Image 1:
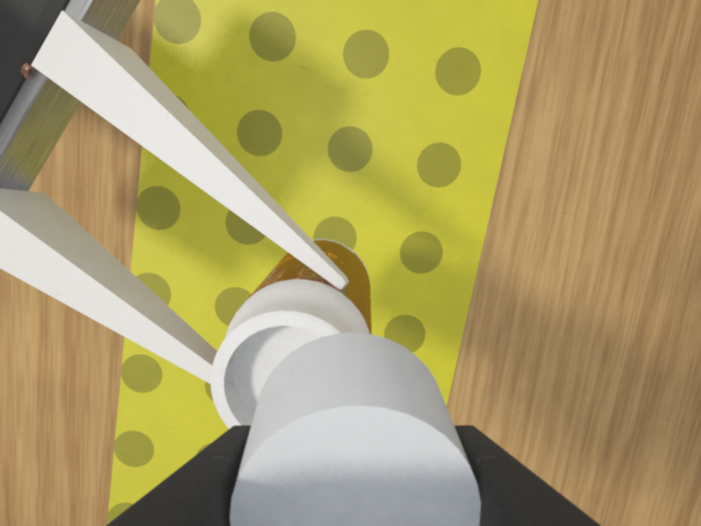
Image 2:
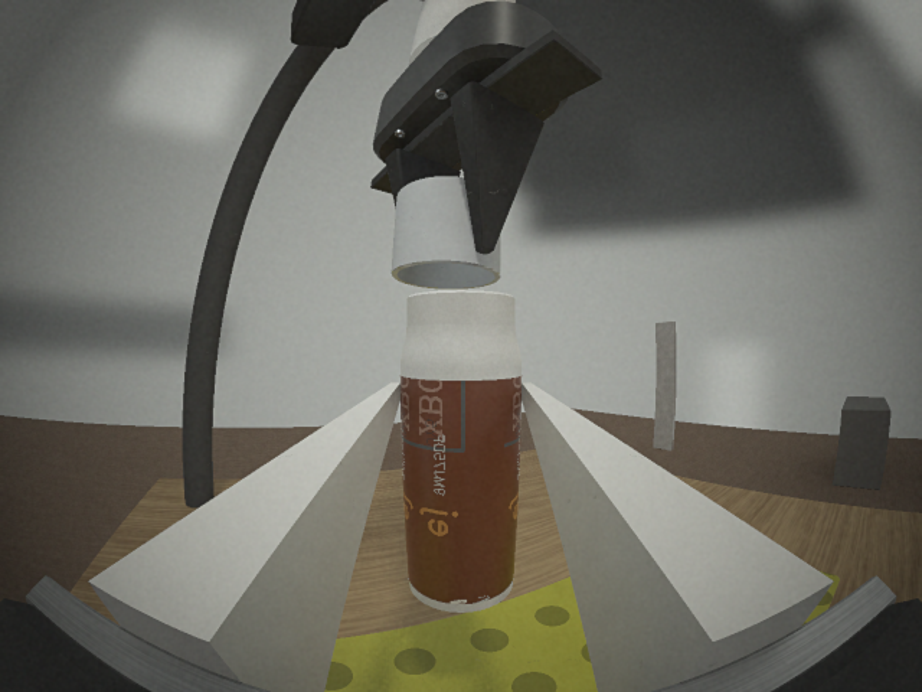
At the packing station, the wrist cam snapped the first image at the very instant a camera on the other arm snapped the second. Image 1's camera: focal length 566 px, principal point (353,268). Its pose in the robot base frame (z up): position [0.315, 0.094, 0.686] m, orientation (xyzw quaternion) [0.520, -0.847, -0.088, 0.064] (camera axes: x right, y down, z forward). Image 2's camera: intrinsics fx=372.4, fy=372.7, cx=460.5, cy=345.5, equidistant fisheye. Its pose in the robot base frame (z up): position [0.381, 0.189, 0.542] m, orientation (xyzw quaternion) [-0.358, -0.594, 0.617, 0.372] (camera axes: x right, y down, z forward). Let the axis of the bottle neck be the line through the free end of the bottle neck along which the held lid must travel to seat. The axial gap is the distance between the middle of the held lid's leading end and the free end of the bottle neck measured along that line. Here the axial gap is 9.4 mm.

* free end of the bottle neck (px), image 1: (286,386)
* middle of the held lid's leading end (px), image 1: (350,420)
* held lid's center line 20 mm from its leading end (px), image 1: (353,476)
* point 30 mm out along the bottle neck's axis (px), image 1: (263,451)
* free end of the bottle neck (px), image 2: (460,297)
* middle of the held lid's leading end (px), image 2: (445,277)
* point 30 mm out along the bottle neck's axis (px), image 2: (460,212)
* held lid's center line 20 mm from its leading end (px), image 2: (447,228)
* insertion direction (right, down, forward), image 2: [0.00, 1.00, 0.01]
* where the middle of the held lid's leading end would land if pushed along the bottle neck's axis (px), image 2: (445,302)
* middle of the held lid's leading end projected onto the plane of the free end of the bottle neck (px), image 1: (351,402)
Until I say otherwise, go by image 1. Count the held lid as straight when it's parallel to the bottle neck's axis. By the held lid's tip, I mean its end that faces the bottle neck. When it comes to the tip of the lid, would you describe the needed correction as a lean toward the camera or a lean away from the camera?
Away
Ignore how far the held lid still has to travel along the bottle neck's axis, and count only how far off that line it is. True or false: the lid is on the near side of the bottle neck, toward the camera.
False
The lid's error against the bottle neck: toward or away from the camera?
Away
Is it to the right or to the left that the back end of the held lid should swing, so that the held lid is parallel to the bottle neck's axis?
left
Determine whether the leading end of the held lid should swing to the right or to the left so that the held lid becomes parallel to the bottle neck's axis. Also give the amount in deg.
4° right
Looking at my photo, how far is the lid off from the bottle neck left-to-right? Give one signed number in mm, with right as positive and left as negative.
+15.7 mm
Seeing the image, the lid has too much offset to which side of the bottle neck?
The right
